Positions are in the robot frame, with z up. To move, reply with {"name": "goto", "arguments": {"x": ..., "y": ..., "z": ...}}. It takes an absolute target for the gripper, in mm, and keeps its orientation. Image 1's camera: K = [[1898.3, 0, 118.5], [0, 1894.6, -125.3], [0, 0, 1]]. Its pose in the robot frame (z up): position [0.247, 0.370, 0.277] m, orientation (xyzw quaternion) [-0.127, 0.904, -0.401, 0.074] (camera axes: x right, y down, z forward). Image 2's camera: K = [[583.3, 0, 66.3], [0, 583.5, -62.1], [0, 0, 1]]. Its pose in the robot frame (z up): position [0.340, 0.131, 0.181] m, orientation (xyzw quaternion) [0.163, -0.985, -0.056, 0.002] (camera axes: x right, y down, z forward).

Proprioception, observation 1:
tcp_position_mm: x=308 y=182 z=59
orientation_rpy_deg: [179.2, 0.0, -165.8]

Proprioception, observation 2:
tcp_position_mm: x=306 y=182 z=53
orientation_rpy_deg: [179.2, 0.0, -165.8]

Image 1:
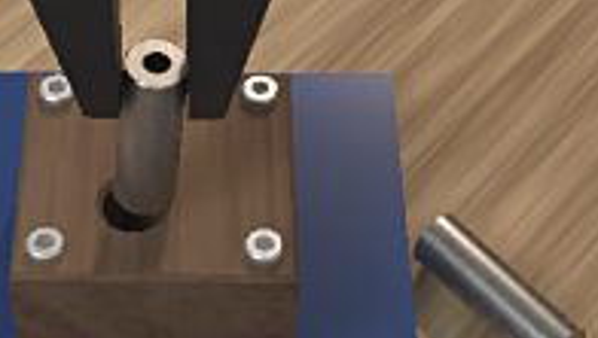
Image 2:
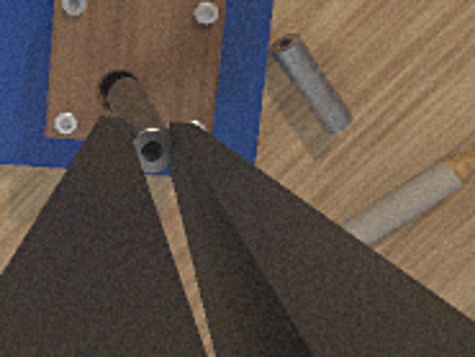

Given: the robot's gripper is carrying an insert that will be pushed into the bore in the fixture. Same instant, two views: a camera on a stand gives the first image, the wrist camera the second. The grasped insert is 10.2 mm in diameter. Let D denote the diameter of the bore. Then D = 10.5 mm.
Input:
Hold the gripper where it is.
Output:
{"name": "goto", "arguments": {"x": 306, "y": 182, "z": 53}}

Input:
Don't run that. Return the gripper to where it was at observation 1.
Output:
{"name": "goto", "arguments": {"x": 308, "y": 182, "z": 59}}
